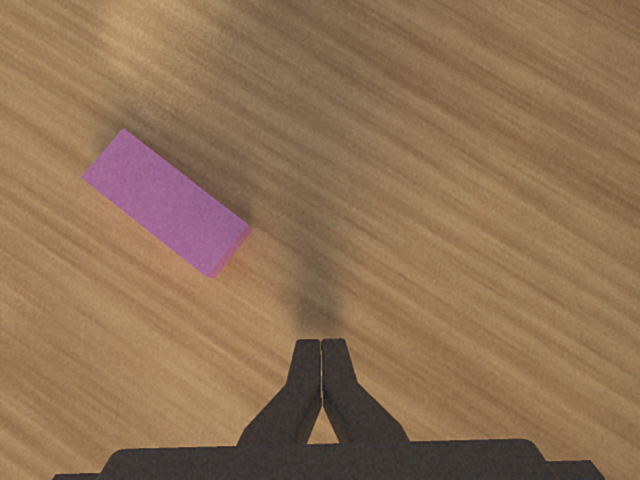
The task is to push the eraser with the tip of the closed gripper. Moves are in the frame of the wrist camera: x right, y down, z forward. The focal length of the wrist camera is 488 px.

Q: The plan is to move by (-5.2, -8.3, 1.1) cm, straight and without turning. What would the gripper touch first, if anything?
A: The eraser

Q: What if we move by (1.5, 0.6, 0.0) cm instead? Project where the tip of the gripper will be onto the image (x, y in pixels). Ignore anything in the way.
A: (365, 367)

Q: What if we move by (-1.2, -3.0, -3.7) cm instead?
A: (274, 273)

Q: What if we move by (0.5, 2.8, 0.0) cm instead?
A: (335, 433)

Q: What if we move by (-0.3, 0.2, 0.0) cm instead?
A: (310, 359)
